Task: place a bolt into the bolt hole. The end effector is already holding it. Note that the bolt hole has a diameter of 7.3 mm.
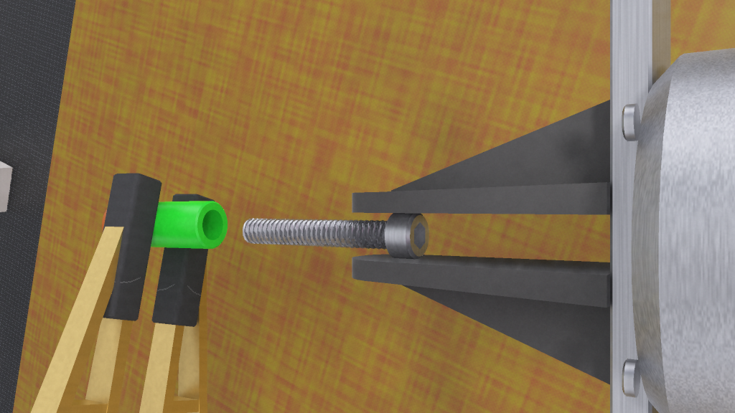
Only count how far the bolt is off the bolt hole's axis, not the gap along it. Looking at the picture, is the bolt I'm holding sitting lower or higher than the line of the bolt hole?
lower

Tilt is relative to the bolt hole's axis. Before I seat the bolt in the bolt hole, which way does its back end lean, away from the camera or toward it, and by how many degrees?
Toward the camera, by 5 degrees.

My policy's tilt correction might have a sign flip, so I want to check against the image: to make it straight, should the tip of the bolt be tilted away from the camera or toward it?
The tip should be tilted toward the camera.
